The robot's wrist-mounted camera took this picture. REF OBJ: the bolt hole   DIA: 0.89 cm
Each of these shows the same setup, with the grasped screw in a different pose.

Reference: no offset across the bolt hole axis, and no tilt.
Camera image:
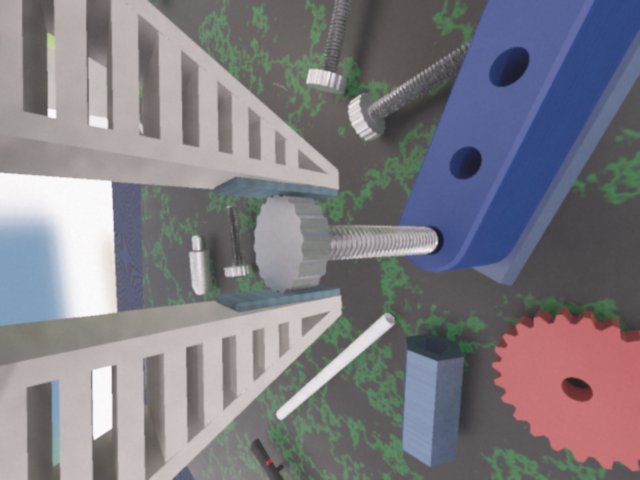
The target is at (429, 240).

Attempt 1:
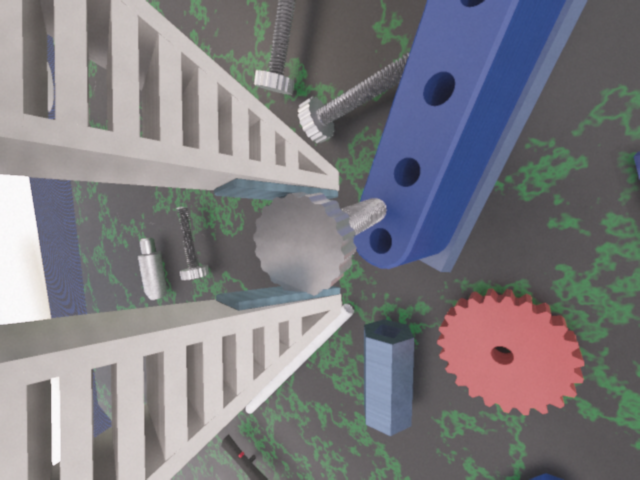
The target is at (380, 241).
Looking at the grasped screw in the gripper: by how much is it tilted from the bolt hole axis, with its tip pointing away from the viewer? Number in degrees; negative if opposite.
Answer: 16
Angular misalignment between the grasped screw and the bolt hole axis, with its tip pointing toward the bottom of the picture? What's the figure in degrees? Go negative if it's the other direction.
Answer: -9
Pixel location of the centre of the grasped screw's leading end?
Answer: (375, 209)
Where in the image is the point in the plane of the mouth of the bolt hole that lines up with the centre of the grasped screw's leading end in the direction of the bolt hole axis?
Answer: (377, 209)
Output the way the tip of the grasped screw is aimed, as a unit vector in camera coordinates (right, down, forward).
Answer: [0.45, -0.22, 0.87]
